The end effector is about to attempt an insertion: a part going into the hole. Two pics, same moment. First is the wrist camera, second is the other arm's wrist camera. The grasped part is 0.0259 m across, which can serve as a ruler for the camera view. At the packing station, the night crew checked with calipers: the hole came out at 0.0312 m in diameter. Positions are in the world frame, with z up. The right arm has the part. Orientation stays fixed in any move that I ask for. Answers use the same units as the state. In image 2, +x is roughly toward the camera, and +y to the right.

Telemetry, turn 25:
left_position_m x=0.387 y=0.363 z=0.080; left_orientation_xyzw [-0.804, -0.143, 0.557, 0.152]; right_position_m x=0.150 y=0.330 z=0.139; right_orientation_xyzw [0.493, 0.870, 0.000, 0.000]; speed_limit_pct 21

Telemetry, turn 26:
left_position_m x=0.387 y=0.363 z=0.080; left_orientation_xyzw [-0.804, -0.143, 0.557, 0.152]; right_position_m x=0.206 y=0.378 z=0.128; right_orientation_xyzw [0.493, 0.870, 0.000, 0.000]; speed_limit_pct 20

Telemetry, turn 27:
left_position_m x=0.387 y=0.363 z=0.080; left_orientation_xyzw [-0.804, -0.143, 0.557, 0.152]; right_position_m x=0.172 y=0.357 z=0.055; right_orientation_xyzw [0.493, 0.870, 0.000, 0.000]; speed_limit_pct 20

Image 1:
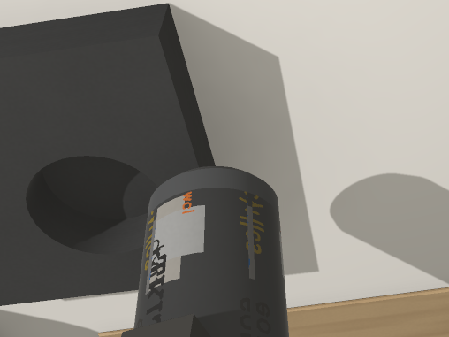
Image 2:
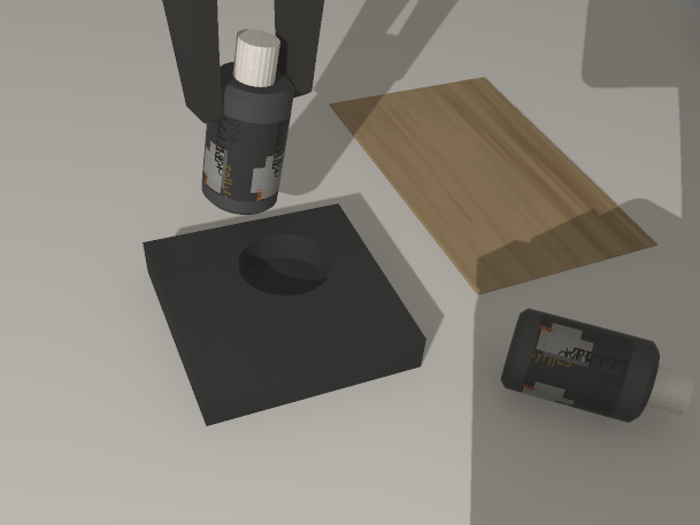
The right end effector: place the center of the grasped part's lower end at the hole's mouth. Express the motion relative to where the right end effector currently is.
x=0.025 y=0.015 z=-0.008
